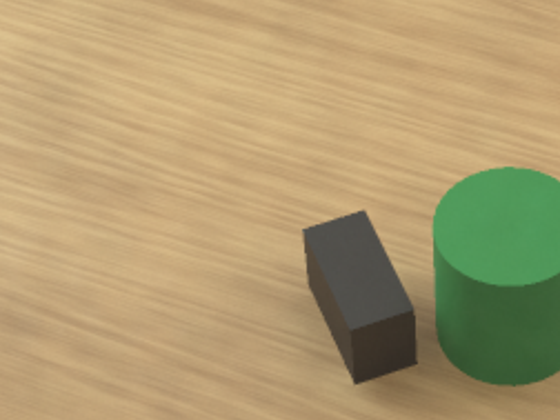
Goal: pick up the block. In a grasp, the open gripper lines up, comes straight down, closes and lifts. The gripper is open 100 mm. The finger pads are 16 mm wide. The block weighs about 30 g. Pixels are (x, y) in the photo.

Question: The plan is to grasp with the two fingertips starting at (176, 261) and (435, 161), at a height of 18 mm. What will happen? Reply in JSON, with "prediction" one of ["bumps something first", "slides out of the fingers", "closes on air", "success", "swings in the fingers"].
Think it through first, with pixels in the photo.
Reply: Way in: clear.
Between the pads: nothing. They close 9 mm to the side of it.
Answer: {"prediction": "closes on air"}
